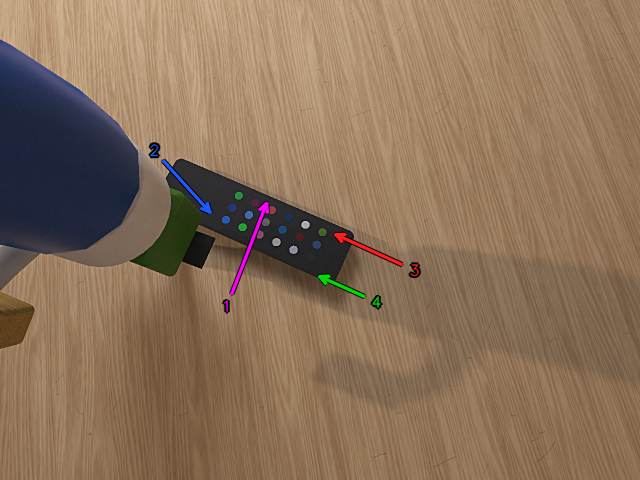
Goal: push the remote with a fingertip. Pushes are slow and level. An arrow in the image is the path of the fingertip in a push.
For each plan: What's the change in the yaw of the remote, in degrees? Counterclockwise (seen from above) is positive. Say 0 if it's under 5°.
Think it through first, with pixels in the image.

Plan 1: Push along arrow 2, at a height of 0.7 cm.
Center of mass: (254, 220)
Path: (163, 161) to (209, 211)
Looking along the push, its line passes 2.4 cm right of the center of mass.
Pushing on the right turns it counterclockwise.
Answer: 9
